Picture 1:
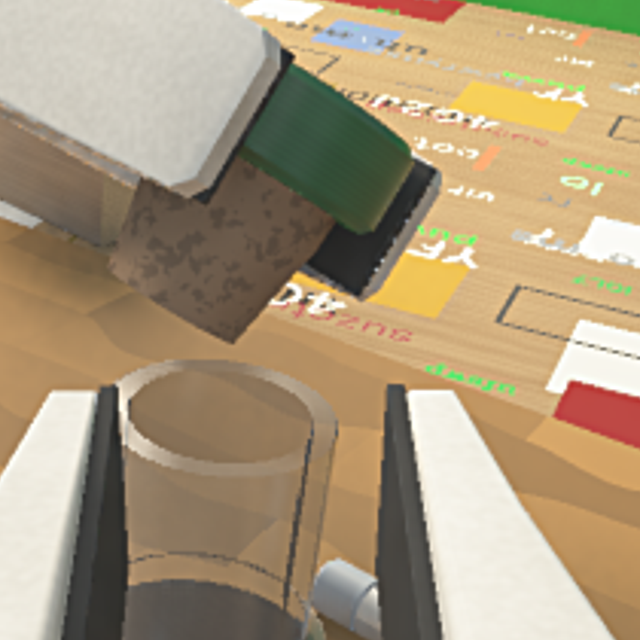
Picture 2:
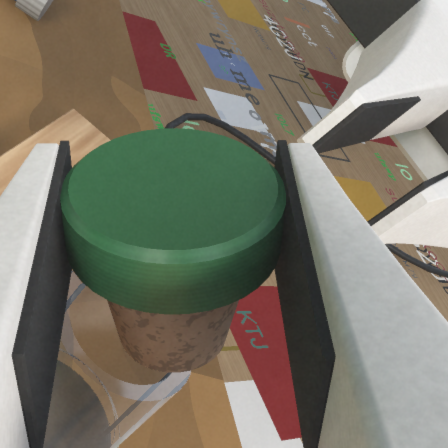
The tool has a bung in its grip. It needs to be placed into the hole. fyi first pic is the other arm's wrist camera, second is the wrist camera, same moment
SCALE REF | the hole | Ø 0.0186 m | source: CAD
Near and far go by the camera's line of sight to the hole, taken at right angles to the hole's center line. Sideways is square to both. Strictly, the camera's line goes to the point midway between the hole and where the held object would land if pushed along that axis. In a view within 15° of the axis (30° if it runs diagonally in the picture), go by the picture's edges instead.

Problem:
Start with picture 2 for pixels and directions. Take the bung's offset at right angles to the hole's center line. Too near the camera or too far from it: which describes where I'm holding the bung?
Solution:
Too near the camera.
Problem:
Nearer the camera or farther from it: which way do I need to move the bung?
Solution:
Farther from it.
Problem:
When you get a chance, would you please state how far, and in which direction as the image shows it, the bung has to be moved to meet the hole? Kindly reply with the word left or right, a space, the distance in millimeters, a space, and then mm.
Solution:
left 5.0 mm
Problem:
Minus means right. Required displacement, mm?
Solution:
5.0 mm
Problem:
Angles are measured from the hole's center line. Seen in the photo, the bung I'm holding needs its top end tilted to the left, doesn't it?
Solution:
No
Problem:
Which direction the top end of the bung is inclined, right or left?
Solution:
It is inclined to the left.
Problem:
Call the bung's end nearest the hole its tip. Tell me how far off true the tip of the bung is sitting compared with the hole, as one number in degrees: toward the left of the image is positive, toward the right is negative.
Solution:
-30°
